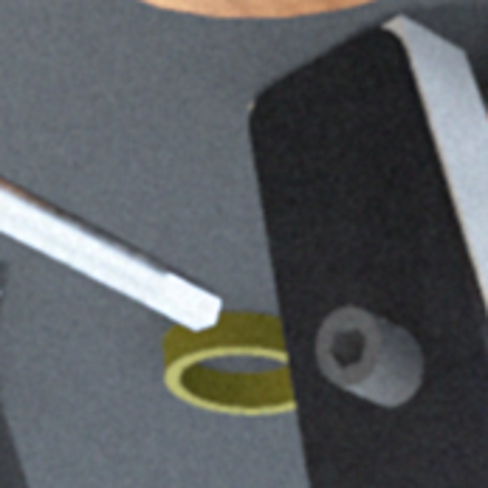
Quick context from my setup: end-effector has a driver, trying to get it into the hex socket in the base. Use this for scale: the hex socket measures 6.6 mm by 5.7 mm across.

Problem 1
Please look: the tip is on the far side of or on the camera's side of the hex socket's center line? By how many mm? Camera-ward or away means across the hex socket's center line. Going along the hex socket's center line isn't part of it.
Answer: Camera's side, 3 mm
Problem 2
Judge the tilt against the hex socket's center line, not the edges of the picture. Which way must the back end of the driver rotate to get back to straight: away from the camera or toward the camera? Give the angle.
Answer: Away from the camera, 2.3°
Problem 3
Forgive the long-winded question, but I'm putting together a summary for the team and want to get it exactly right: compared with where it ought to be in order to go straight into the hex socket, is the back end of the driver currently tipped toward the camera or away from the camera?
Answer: Toward
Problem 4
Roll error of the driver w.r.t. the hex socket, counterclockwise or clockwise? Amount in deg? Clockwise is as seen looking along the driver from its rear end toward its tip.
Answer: Clockwise, 1.4 deg
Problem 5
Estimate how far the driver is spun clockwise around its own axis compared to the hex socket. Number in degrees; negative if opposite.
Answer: 1.4
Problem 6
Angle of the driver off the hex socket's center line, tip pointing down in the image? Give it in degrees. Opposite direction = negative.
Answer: 2.1
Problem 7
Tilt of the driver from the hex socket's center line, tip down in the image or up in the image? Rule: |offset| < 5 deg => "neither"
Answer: neither
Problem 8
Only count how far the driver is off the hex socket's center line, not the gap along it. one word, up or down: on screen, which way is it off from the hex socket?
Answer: down
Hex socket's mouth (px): x=347, y=345
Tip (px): x=205, y=308
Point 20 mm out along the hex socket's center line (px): x=242, y=296
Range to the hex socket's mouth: 19.2 cm
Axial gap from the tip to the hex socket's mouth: 27 mm
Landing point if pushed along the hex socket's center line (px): x=354, y=377
